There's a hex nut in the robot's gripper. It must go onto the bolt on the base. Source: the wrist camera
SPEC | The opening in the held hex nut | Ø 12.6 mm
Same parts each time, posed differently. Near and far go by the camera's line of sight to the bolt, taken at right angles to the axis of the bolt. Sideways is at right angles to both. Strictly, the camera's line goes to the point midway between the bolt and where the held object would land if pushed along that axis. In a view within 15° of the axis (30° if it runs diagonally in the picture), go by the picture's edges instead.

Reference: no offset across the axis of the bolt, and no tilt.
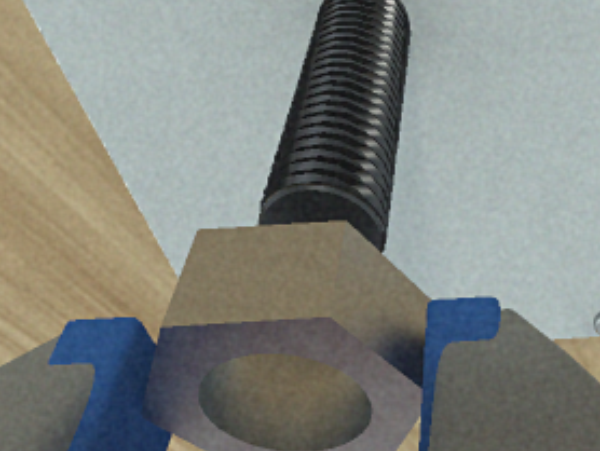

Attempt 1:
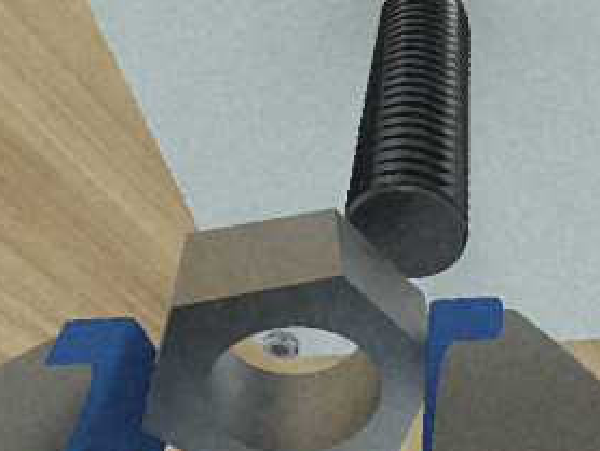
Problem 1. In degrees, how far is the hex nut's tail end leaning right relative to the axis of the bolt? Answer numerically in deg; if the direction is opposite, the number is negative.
8.3
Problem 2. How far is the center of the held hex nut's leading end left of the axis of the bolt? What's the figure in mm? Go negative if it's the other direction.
8.5
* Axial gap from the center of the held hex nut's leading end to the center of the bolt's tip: 9.5 mm

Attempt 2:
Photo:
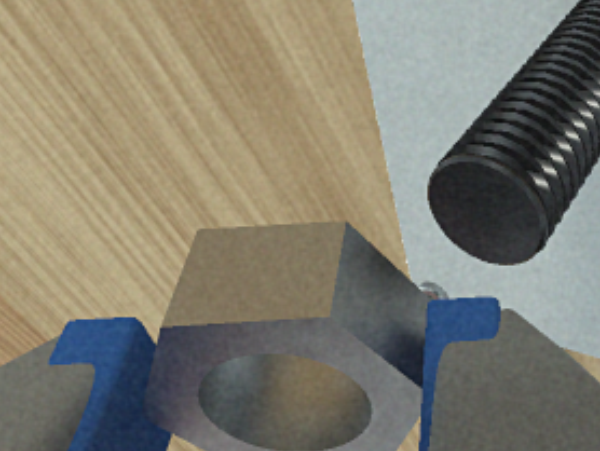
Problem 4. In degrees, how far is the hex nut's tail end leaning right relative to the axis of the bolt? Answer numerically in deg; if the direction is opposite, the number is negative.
21.5
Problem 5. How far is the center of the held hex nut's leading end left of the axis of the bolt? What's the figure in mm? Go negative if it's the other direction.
6.6
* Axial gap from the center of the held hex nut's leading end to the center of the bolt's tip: 12.6 mm

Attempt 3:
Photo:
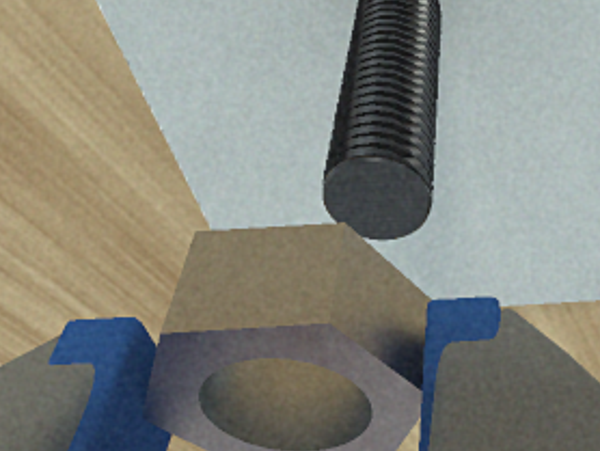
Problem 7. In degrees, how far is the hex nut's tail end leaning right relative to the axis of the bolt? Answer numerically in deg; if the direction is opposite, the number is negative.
0.0
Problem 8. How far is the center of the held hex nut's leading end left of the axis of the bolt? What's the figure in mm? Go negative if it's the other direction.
4.9
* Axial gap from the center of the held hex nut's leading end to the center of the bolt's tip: 19.8 mm
